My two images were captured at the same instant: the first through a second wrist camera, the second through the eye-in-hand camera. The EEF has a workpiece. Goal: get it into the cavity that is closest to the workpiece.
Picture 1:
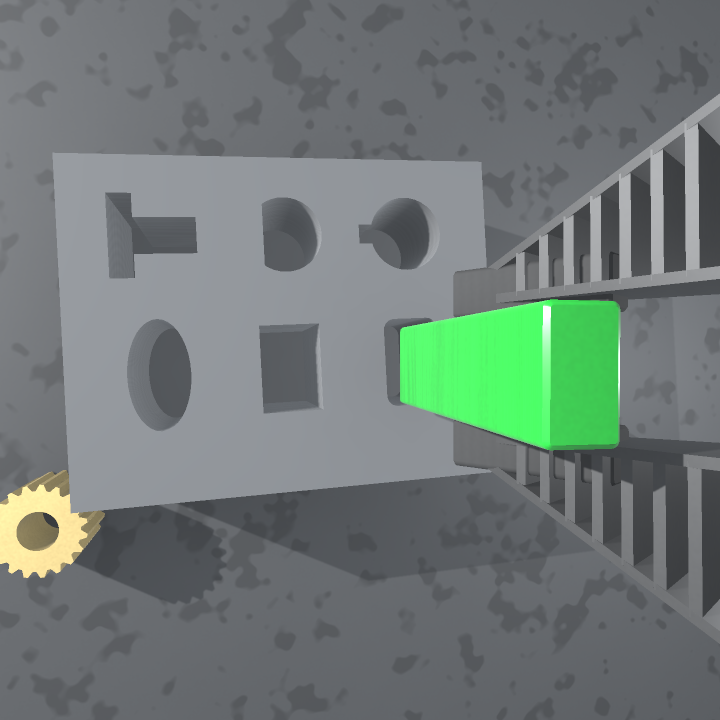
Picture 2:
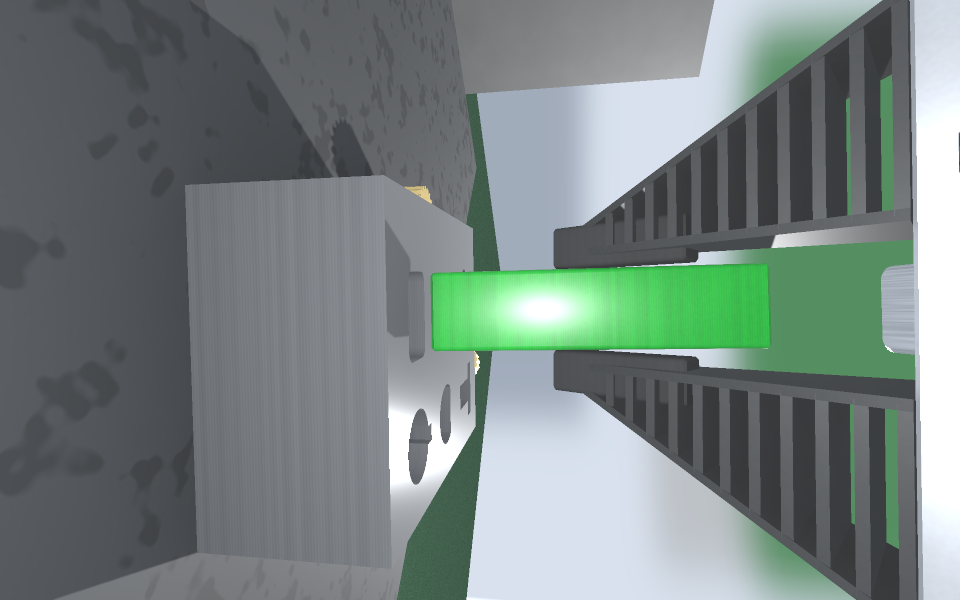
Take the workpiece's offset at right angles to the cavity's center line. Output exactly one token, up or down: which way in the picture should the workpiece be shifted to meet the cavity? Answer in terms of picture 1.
up
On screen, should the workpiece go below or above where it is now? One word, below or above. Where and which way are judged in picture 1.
above
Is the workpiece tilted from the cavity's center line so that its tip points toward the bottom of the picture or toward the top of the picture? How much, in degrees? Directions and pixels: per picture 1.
up, 1°
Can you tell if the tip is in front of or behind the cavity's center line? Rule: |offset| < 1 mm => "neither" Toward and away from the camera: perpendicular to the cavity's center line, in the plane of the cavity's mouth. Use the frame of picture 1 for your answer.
neither
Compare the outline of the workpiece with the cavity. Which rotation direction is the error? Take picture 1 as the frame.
Clockwise
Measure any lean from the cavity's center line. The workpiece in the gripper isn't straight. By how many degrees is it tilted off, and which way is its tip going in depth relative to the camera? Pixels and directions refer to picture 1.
2°, tip away from the camera
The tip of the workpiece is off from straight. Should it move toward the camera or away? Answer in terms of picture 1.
toward
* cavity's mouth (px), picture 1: (412, 361)
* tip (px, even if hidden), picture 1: (420, 365)
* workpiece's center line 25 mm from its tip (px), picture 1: (453, 367)
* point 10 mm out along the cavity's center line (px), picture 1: (424, 361)
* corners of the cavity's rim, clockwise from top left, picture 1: (383, 319), (436, 317), (440, 403), (387, 406)
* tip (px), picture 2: (435, 311)
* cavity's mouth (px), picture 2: (417, 315)
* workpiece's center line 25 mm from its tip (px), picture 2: (540, 309)
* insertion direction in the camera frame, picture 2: [-0.99, 0.01, 0.16]
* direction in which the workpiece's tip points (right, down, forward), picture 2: [-0.99, 0.02, 0.13]
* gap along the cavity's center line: 5 mm
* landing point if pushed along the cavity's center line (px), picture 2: (416, 311)
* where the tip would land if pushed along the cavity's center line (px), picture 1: (414, 365)
